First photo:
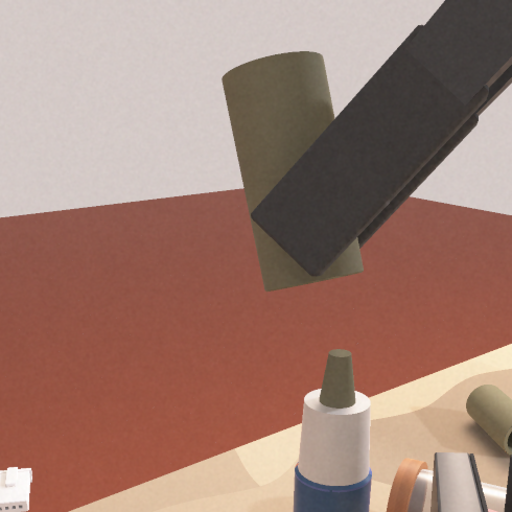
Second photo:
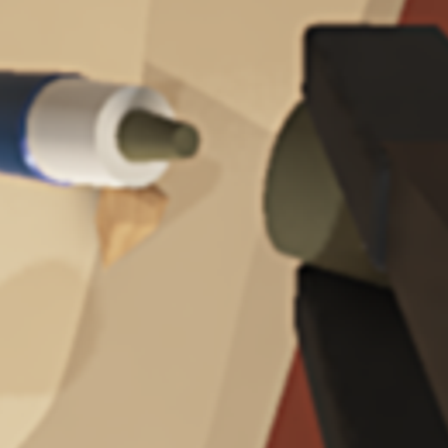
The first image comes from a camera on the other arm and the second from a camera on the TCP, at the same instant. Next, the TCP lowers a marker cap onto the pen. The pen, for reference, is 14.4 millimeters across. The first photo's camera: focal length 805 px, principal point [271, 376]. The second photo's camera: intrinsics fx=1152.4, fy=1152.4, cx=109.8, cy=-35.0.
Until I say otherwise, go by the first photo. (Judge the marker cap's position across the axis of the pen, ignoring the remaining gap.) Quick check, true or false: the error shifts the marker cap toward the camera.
False
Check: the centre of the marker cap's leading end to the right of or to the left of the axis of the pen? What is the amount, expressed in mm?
Left, 6 mm
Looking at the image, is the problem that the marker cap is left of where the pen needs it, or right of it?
It's left of it.
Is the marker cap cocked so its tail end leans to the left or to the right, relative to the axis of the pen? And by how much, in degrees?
Left, 14 degrees
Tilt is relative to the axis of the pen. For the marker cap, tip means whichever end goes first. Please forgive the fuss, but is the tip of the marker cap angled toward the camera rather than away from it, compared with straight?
Yes
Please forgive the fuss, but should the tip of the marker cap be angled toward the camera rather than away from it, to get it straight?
No
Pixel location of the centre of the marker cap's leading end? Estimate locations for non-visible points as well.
[314, 282]
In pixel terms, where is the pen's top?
[340, 353]
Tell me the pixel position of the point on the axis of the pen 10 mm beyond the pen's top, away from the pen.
[343, 302]
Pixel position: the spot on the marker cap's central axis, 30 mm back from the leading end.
[283, 123]
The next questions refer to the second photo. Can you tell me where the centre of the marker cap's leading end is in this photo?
[301, 173]
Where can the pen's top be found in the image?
[187, 141]
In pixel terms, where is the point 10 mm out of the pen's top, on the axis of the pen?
[244, 147]
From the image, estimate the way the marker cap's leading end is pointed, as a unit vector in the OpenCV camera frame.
[-0.80, -0.12, 0.58]
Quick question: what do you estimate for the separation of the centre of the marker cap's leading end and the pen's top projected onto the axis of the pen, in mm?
12 mm
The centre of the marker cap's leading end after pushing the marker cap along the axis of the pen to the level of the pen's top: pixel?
[229, 163]
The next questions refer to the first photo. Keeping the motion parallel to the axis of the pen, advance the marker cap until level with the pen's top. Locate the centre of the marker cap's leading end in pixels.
[311, 342]
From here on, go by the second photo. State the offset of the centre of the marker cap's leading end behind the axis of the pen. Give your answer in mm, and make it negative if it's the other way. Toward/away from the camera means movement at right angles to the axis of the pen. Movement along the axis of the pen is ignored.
7
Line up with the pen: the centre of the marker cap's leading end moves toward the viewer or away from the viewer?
Toward
